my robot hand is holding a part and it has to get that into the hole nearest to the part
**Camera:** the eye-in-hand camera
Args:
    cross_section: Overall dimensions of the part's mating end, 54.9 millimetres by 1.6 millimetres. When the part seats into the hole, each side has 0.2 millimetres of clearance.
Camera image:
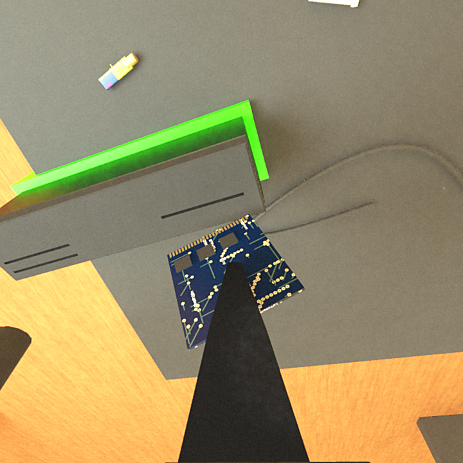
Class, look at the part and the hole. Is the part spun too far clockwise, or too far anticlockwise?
anticlockwise

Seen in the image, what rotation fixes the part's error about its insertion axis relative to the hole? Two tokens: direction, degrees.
clockwise 2

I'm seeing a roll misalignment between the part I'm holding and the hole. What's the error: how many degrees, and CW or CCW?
2° CCW

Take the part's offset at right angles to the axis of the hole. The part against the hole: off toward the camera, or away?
away

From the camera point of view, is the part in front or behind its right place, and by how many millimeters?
Behind, 10 mm

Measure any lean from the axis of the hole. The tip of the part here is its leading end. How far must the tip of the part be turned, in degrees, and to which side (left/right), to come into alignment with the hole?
18 degrees, right

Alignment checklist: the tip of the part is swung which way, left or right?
left

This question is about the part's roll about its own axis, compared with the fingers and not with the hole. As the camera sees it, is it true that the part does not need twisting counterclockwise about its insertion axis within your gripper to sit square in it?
Yes

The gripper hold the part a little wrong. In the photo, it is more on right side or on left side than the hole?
Right side

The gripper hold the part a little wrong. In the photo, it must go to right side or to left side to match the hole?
Left side

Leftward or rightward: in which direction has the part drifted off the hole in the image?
Rightward
